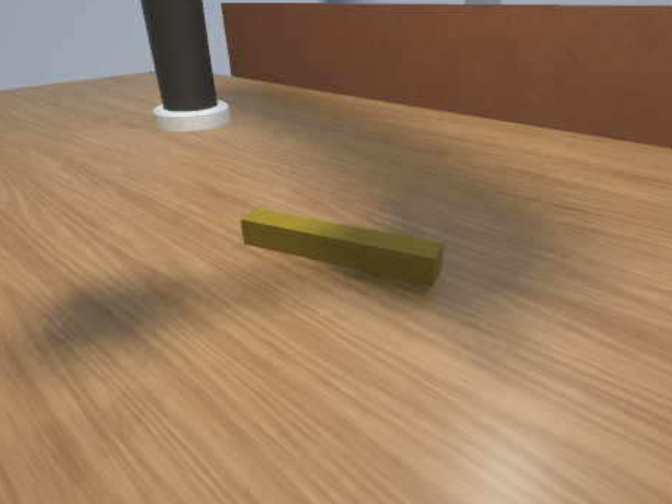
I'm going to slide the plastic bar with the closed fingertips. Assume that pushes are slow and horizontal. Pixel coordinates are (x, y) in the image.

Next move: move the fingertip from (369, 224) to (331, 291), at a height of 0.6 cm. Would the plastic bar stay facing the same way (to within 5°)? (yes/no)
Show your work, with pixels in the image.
In the image, it goes mostly down.
The center of mass is at (336, 243). Projected to the push's height, it's at (337, 248).
The push's line passes right of the center of mass.
Pushing down, right of the center of mass, turns it clockwise.
Answer: no
